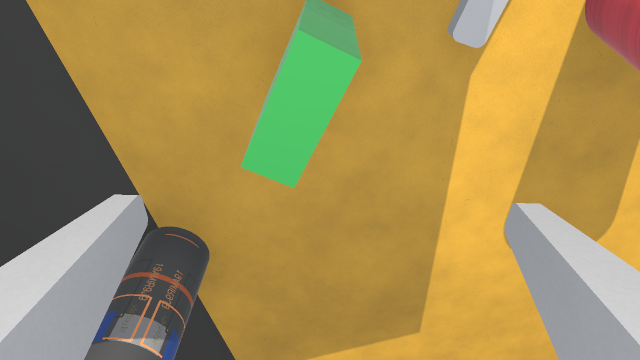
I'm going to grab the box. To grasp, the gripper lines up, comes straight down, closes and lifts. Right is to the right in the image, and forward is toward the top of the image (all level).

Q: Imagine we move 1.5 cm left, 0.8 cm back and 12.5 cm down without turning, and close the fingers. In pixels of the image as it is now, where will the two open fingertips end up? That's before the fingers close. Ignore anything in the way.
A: (215, 72) and (384, 75)

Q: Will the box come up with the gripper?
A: Yes

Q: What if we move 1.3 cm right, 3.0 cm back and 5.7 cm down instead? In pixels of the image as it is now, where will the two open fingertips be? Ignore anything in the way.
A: (251, 180) and (467, 184)

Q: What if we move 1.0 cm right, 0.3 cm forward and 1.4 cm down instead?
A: (198, 165) and (528, 172)
